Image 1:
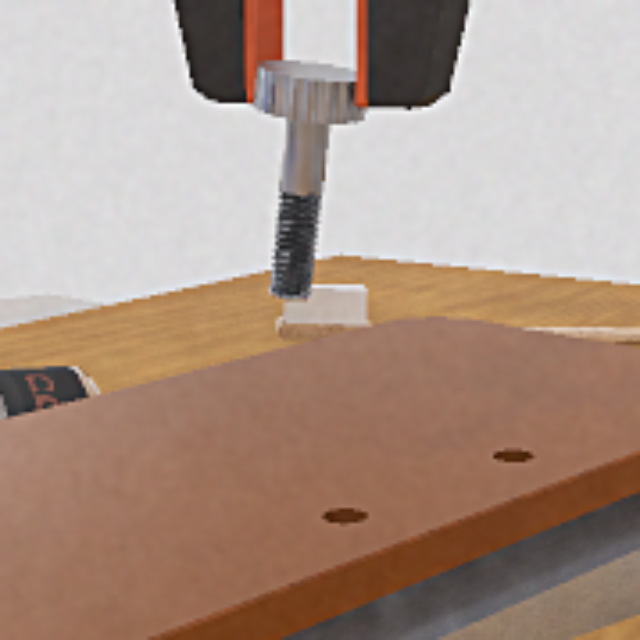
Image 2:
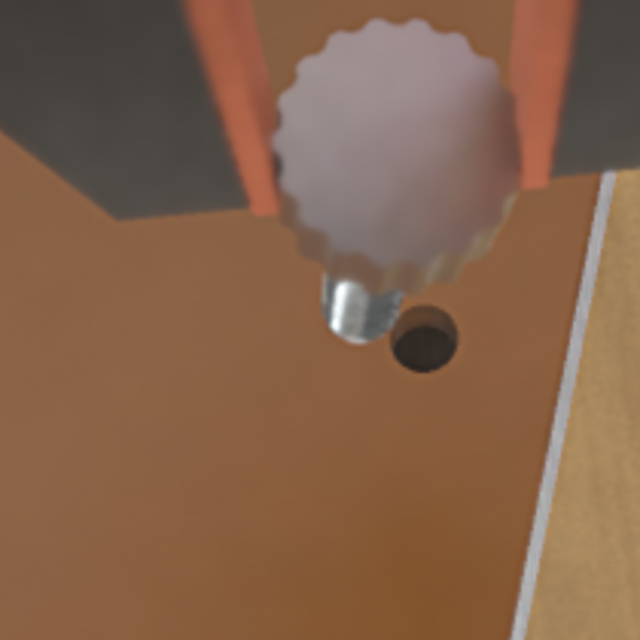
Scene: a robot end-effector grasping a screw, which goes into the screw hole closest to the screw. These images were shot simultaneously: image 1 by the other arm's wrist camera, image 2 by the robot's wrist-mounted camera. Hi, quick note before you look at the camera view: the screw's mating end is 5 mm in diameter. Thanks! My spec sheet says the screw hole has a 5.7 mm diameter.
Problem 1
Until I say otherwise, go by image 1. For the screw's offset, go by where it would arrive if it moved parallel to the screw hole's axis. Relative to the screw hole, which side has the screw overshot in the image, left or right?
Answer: Left

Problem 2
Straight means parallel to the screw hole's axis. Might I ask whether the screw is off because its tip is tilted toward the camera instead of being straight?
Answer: No

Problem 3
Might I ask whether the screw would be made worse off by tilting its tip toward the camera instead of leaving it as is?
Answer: No

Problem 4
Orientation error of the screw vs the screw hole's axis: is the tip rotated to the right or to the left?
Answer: Left

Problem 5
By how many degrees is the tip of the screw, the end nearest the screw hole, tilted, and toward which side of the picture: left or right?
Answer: 7.1° to the left

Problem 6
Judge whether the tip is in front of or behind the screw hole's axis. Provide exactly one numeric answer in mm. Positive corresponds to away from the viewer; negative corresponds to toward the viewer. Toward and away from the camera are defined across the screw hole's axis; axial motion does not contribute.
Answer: -3

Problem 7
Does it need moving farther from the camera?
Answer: Yes.
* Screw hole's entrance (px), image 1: (345, 516)
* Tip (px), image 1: (290, 294)
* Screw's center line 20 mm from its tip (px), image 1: (310, 104)
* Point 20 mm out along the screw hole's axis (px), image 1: (345, 350)
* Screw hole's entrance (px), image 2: (423, 338)
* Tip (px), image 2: (359, 306)
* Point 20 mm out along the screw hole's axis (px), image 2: (420, 251)
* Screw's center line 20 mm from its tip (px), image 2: (393, 172)
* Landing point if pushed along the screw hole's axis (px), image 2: (378, 411)
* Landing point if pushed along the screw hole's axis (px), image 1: (293, 524)

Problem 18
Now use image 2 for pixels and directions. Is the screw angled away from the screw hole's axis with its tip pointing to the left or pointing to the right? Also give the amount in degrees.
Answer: Left, 8.0 deg

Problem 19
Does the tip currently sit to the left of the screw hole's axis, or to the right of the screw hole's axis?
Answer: Left

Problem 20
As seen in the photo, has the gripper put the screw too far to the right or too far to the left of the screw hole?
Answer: It has put it too far to the left.
